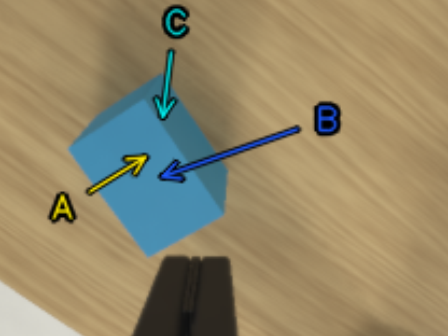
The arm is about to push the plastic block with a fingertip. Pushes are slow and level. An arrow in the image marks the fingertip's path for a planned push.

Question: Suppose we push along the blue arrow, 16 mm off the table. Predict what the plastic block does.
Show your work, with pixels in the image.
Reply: The push goes from (297, 129) to (162, 176).
In the image, it goes mostly left.
The center of mass is at (154, 160). Projected to the push's height, it's at (158, 151).
The push's line passes below the center of mass.
Pushing left, below the center of mass, turns it clockwise.
Answer: It slides, and turns clockwise by about 50° (seen from above).
